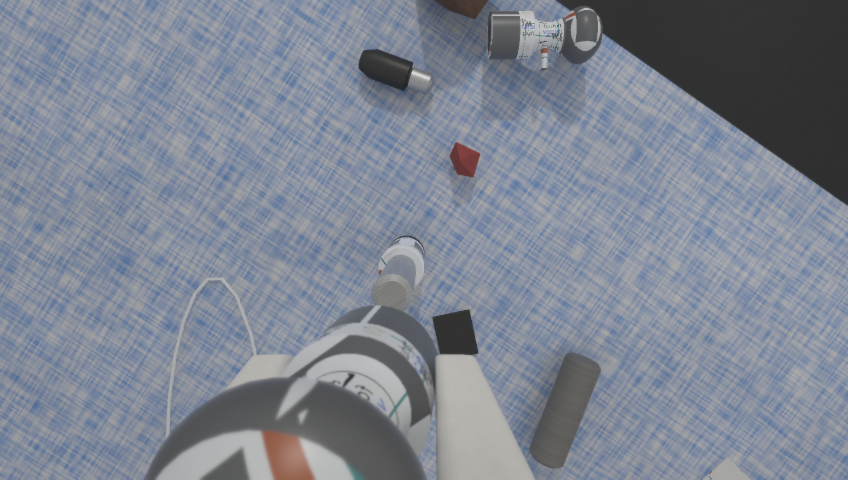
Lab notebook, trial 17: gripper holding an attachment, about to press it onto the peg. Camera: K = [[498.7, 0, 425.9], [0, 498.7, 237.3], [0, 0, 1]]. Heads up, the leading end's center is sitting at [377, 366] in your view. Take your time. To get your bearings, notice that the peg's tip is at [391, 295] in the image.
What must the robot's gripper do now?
Swing the attachment's rear end 5° right, pivoting on its leading end. Move the attachment 2 mm left and 1 mm up in the image. Then push it straight on.
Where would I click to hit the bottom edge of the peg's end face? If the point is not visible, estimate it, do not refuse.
[391, 310]
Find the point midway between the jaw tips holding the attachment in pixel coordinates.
[365, 367]
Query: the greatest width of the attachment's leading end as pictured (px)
123 px
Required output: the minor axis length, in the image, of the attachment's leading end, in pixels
118 px
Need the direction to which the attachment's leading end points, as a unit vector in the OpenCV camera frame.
[0.09, -0.07, 0.99]
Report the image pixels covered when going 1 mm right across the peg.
3.1
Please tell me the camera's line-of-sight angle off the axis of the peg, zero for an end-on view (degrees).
12°
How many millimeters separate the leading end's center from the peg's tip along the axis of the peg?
Unclear when looking along the axis: about 56 to 73 mm. A look from the side would settle it.
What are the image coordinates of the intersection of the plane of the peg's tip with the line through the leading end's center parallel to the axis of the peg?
[397, 297]
